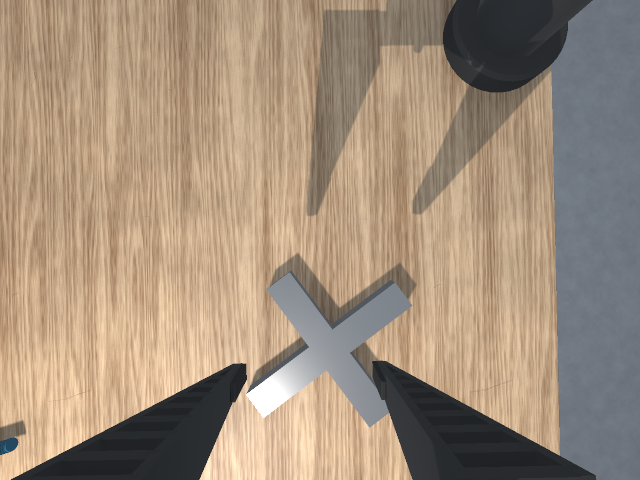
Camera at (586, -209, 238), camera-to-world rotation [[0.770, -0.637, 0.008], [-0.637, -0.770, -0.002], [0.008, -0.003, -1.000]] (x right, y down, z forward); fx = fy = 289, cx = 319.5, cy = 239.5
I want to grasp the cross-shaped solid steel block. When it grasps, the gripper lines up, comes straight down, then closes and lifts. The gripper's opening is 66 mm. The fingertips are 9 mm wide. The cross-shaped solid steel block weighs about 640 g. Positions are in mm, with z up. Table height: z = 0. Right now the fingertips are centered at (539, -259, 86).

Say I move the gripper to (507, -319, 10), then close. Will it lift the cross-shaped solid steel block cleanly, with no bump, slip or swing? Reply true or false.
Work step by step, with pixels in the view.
Open fingertips: (287, 412) and (370, 410)
Their height above the table: 10 mm
Way in: a finger hits the cross-shaped solid steel block at (374, 408).
Answer: false
